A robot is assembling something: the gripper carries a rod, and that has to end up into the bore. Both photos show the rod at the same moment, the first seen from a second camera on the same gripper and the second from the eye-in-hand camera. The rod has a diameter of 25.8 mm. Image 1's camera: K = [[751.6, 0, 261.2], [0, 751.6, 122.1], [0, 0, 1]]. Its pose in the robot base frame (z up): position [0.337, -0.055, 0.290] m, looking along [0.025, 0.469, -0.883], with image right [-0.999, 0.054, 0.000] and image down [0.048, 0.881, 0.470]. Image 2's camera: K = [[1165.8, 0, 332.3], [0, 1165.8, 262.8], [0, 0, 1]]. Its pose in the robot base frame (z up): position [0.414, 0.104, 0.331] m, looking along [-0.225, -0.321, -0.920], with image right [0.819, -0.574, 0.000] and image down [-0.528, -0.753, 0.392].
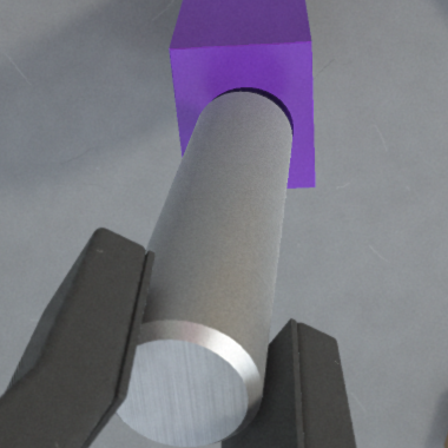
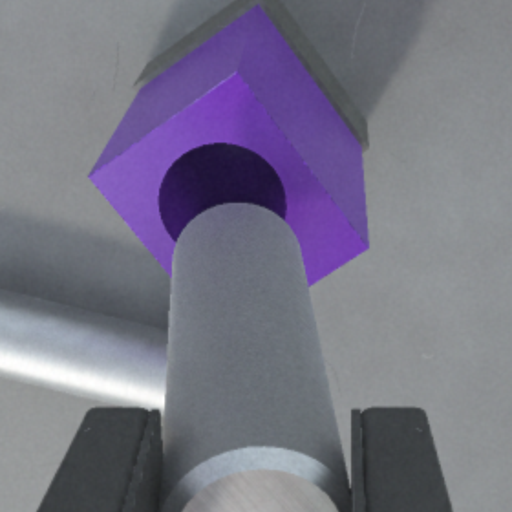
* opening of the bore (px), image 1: [246, 129]
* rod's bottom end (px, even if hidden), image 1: [244, 133]
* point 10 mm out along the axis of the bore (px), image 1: [246, 146]
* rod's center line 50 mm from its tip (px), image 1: [217, 238]
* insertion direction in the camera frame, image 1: [0.00, -0.47, 0.88]
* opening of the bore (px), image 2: [222, 204]
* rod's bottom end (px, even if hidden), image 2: [237, 259]
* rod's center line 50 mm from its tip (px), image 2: [246, 378]
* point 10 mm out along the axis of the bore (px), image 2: [218, 221]
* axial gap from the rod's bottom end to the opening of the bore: 15.6 mm
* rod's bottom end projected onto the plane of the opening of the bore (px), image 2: [242, 231]
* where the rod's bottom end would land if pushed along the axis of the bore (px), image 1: [245, 107]

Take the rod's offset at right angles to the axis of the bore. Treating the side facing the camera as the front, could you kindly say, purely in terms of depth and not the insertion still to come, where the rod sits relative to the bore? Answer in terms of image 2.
Behind it

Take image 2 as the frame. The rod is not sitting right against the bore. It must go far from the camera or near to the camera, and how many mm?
Near to the camera, by 4.9 mm.

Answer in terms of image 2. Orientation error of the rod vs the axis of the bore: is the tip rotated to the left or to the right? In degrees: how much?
left, 6°

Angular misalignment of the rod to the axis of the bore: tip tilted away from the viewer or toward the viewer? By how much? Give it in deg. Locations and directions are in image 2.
away, 1°

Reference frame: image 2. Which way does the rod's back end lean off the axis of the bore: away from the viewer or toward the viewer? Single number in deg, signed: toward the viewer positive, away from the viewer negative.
1

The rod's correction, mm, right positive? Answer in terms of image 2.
-5.4 mm

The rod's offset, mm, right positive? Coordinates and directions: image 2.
5.4 mm
